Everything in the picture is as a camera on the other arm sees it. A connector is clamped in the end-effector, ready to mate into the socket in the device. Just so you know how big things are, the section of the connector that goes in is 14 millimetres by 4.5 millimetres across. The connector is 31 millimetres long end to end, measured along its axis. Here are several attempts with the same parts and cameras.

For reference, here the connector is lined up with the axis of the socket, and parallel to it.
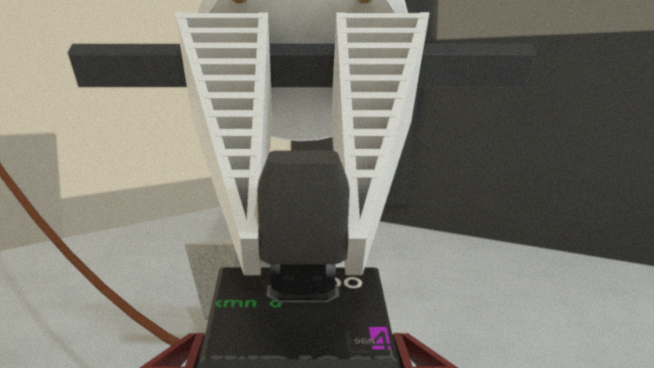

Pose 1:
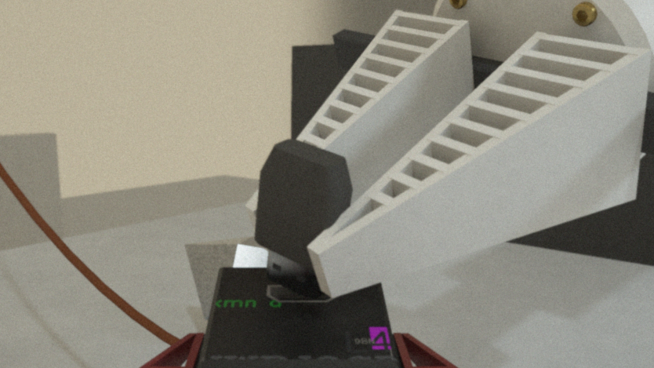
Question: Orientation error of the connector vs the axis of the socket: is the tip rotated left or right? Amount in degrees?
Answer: left, 6.3 degrees
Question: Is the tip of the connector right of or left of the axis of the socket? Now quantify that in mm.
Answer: left, 2.3 mm
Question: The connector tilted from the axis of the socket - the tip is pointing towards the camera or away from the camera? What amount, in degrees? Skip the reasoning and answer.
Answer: away, 0.3 degrees

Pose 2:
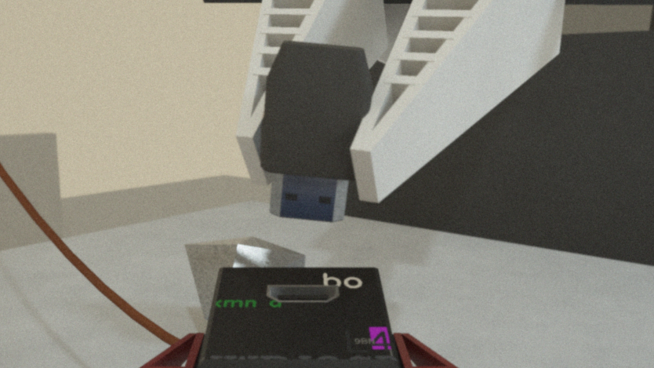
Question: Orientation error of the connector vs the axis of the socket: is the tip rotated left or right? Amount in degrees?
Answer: left, 5.0 degrees
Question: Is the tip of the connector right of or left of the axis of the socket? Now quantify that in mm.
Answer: right, 0.6 mm
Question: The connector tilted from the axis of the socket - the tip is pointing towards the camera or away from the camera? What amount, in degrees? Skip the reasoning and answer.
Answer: towards, 7.5 degrees
